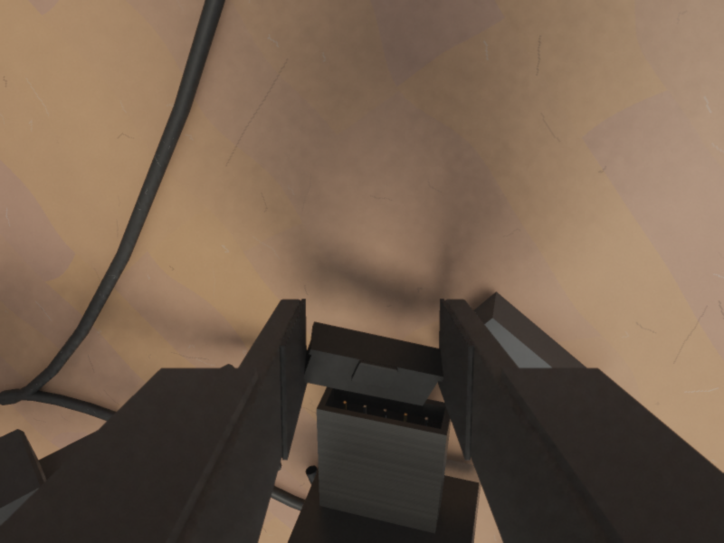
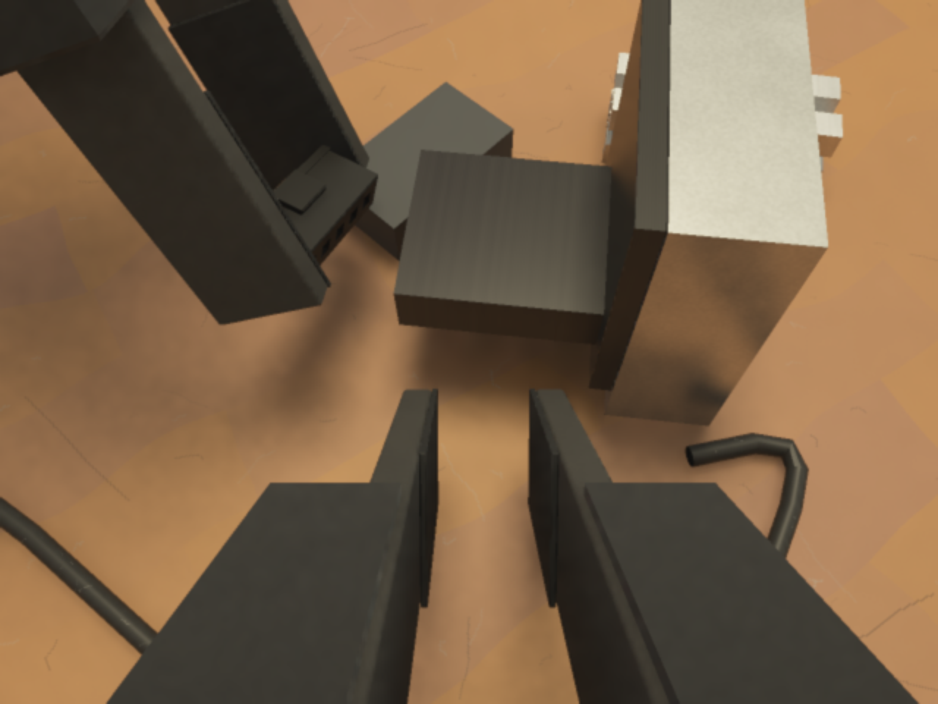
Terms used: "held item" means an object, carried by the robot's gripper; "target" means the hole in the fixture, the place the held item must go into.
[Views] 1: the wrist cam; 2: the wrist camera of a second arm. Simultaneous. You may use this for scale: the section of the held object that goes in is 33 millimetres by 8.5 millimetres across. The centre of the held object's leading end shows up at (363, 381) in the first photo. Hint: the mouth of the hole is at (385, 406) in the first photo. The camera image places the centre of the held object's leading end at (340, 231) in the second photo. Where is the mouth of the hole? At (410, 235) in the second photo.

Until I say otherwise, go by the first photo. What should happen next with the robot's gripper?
Tilt the object's tail end 16° to the left and 13° further from the camera, pivoting on its leading end. Roll it 15° clockwise, as seen from its tail end. Move the object 6.2 mm to the right and 5.0 mm further from the camera. Then push it straight in.

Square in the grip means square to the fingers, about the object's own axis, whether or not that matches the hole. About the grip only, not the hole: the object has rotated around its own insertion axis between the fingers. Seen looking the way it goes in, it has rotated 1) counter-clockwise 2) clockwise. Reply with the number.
2

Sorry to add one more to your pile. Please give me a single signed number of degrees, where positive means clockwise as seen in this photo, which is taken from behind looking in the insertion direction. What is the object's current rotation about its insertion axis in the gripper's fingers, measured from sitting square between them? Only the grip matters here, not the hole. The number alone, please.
2

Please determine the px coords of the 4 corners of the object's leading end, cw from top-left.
(304, 356), (421, 380), (422, 406), (301, 382)

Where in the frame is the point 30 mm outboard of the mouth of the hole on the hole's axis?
(388, 320)

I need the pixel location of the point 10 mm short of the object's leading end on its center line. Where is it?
(374, 359)

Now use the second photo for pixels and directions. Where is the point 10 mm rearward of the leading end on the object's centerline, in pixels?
(297, 210)

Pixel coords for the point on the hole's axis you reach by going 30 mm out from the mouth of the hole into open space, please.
(274, 222)

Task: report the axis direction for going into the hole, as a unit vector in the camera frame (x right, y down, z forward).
[0.99, 0.10, -0.06]

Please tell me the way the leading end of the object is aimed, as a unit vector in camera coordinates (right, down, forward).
[0.89, 0.44, -0.07]

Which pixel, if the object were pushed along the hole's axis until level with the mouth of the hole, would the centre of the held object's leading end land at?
(404, 237)

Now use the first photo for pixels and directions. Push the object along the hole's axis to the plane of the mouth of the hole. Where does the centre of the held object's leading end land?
(362, 418)

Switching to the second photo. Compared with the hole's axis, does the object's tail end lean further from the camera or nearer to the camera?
further
